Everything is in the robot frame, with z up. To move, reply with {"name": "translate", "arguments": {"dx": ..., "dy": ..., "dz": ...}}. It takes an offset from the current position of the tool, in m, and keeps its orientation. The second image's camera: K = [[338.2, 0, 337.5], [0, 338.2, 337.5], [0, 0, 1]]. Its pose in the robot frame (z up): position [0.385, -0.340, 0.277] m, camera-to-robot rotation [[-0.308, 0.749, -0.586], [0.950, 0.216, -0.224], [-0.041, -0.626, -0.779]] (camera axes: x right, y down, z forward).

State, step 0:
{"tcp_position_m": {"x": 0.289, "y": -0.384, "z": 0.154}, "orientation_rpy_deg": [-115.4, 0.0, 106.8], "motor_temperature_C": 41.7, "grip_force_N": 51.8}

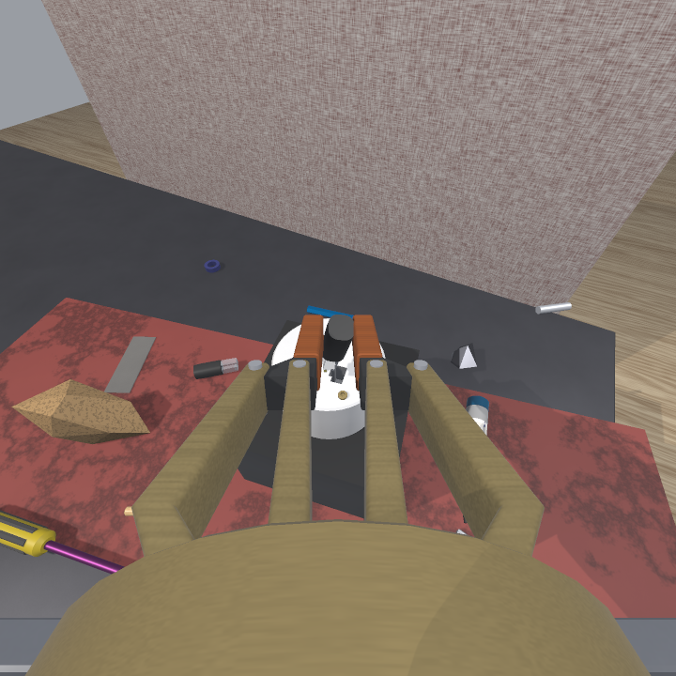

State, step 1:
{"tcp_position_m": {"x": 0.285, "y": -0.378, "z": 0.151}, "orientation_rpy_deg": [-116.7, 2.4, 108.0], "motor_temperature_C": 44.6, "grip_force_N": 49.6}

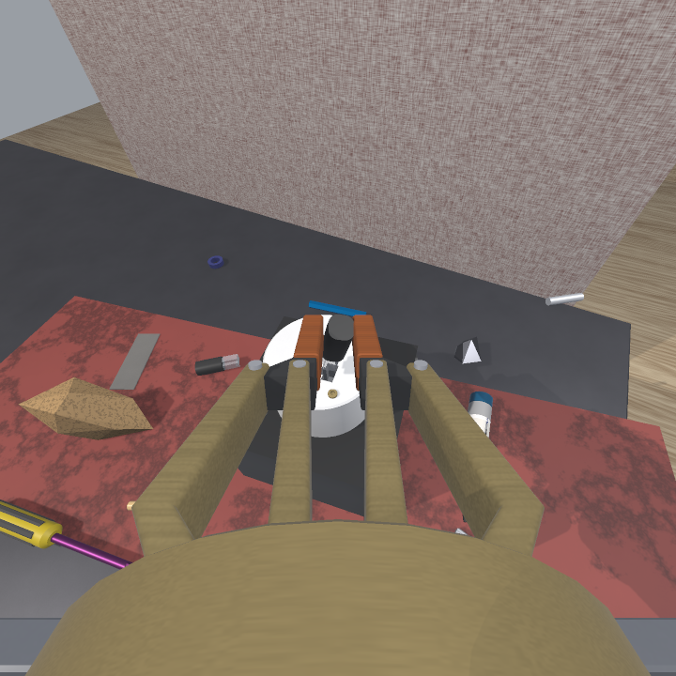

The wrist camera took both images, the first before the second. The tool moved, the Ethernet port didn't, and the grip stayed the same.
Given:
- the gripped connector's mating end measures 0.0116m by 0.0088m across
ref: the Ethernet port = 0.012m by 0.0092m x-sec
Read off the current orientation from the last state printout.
[-116.7, 2.4, 108.0]

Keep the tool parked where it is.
{"name": "translate", "arguments": {"dx": 0.000, "dy": 0.000, "dz": 0.000}}
